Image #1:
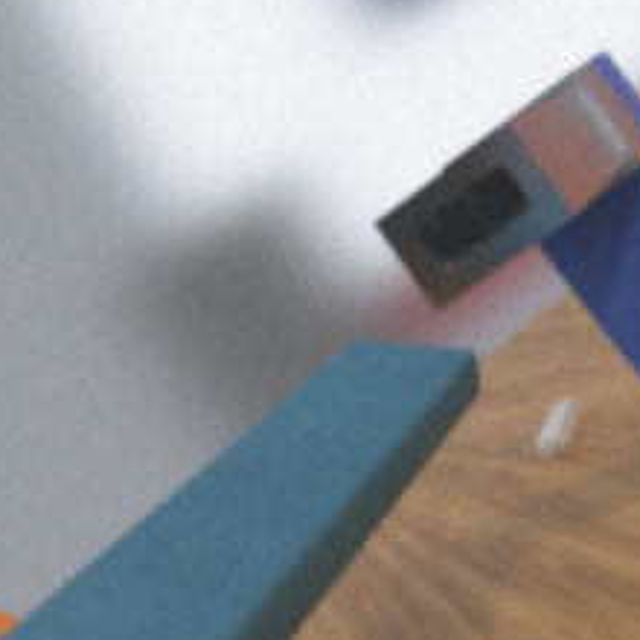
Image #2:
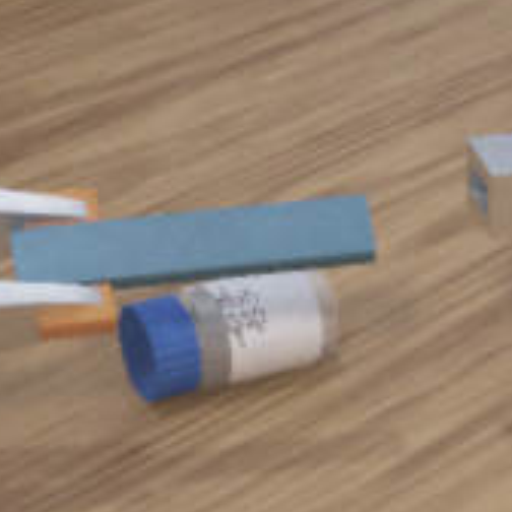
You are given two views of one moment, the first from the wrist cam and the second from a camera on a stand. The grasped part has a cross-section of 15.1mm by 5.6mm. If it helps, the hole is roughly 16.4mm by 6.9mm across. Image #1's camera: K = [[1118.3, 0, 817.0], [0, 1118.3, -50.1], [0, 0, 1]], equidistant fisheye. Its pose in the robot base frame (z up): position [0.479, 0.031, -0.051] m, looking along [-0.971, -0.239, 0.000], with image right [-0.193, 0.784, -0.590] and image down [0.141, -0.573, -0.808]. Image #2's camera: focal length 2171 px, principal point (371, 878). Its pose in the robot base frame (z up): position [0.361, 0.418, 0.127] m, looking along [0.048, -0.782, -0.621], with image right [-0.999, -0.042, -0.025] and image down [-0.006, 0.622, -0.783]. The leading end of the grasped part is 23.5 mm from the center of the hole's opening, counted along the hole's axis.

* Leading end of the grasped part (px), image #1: (414, 368)
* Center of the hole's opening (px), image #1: (471, 219)
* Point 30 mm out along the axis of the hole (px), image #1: (385, 285)
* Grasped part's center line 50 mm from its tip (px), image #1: (194, 597)
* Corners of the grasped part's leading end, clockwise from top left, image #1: (350, 339), (477, 350), (481, 397), (355, 385)
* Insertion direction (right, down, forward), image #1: [0.00, 0.00, 1.00]
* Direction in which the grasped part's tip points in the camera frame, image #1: [0.00, 0.00, 1.00]
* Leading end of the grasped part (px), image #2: (370, 228)
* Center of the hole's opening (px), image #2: (478, 188)
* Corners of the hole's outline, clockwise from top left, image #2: (470, 160), (487, 186), (487, 217), (470, 190)
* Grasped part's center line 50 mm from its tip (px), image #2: (150, 251)
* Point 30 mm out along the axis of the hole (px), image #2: (346, 202)
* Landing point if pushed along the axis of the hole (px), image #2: (471, 218)
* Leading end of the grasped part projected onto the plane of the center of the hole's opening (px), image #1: (475, 305)
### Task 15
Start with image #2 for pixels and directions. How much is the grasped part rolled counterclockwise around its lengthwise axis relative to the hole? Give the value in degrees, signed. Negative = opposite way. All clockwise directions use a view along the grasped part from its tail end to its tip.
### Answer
-36
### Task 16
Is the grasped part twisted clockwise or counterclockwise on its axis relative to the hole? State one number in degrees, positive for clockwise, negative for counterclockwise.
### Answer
+36
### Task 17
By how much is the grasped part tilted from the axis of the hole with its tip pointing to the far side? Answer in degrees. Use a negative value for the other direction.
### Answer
0
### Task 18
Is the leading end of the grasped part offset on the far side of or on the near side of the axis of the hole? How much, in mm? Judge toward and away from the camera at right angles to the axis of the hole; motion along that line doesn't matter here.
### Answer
Far side, 10 mm
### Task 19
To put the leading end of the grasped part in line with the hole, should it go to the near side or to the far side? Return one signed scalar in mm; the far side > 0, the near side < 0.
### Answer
-10
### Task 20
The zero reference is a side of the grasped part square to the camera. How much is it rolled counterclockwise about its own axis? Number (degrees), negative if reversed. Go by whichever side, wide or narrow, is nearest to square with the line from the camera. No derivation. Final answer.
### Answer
+32
